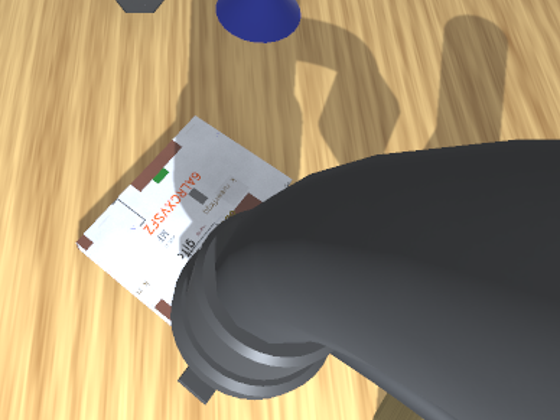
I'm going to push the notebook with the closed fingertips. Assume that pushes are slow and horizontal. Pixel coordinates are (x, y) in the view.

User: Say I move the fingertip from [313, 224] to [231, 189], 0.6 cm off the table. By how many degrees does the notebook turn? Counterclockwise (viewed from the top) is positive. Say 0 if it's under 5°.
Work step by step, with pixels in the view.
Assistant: In the view, it goes mostly left.
The center of mass is at [186, 213].
The push's line passes above the center of mass.
Pushing left, above the center of mass, turns it counterclockwise.
Answer: 17
